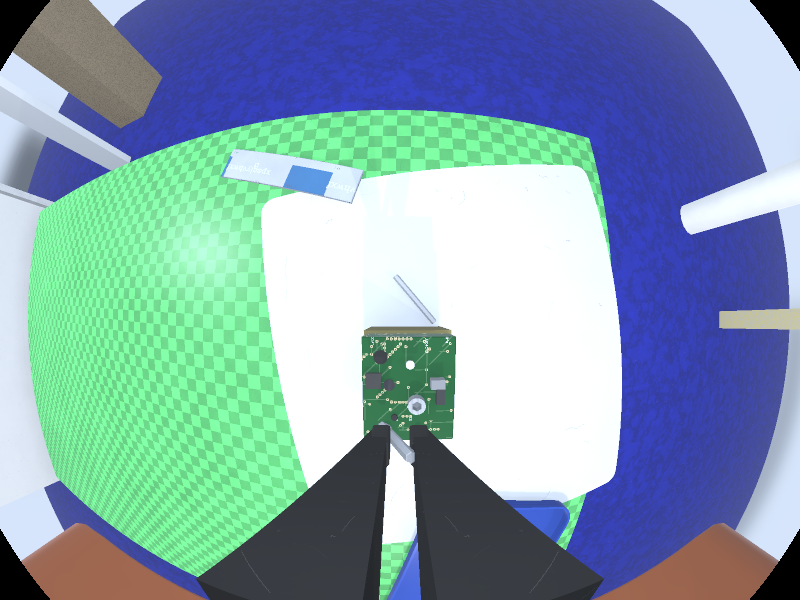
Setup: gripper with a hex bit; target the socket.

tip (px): [382, 425]
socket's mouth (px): [416, 406]
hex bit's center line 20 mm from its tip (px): [392, 436]
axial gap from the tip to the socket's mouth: 2.3 mm
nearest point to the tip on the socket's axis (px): [417, 408]
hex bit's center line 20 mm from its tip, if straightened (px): [379, 442]
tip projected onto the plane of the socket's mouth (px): [382, 424]
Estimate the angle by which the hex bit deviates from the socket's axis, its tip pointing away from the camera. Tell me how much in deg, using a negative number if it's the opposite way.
7
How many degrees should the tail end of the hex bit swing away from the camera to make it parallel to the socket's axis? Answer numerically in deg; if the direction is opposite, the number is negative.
7
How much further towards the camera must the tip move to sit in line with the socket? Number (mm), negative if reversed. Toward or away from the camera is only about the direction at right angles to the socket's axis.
9.8
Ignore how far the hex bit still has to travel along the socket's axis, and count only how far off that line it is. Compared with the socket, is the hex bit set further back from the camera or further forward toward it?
Further back
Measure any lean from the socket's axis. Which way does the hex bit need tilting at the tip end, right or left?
Right
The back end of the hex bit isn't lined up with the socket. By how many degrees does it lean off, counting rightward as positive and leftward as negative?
+16°
